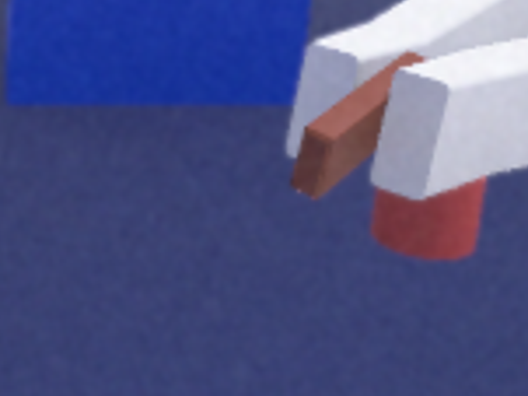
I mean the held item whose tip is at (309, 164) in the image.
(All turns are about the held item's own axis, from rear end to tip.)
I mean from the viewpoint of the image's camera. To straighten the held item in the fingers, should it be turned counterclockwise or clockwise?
Counterclockwise
